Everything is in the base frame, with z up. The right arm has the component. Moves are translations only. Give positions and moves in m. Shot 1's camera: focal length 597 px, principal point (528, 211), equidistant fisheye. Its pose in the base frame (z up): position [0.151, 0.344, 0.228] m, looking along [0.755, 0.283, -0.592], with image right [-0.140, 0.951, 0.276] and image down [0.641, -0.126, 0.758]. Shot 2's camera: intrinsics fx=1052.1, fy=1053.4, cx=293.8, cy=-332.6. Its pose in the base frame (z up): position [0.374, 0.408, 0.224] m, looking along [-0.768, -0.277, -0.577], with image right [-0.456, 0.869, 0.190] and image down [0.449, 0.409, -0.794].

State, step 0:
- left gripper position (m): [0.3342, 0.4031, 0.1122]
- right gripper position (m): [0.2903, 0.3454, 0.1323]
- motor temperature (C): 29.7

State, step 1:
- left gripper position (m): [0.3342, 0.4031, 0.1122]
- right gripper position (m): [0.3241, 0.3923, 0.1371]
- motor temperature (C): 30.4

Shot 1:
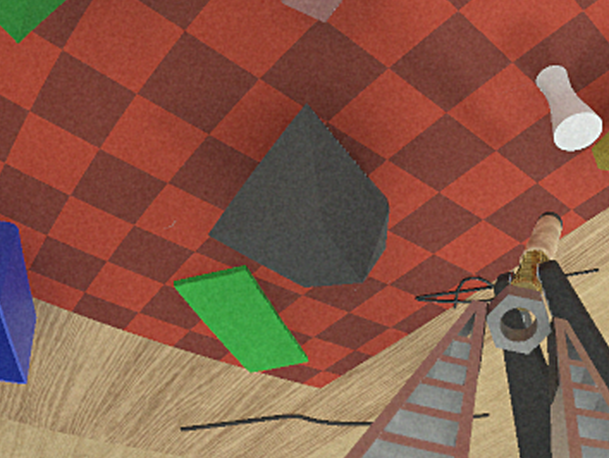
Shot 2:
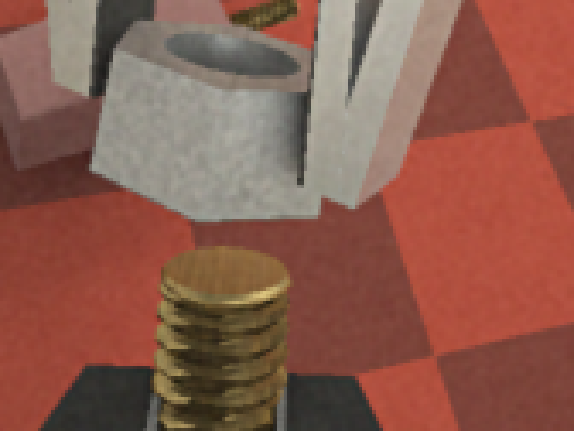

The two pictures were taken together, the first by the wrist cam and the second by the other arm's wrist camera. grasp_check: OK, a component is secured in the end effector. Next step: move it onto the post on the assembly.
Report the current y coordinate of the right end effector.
0.3923 m
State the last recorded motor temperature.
30.4 C
